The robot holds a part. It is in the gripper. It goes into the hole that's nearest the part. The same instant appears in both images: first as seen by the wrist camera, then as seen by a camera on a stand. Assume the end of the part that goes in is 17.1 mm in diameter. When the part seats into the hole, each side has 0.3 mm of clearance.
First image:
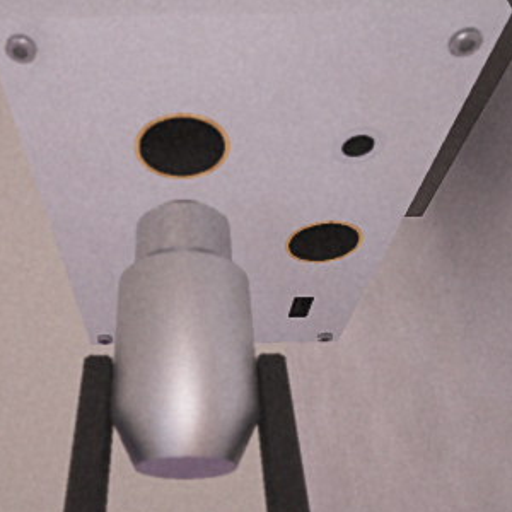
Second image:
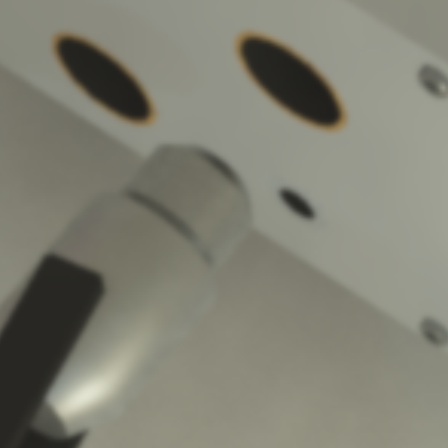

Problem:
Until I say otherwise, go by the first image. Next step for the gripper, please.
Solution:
It's lined up and straight, so guide it straight in.
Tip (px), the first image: (182, 219)
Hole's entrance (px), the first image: (182, 148)
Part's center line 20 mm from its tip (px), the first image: (184, 318)
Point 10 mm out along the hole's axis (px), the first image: (182, 186)
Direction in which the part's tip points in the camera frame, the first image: [0.00, -0.81, 0.59]
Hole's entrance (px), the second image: (290, 81)
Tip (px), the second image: (214, 174)
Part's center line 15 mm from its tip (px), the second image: (149, 252)
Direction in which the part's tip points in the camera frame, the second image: [0.59, -0.73, 0.34]
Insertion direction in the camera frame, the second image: [0.59, -0.73, 0.34]
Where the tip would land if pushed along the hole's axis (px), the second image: (291, 82)
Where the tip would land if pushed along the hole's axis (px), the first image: (182, 147)
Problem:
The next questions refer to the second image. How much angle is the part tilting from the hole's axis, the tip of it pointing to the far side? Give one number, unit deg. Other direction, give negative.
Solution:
0
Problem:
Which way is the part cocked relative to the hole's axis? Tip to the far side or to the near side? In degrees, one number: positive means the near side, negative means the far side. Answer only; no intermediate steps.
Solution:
0
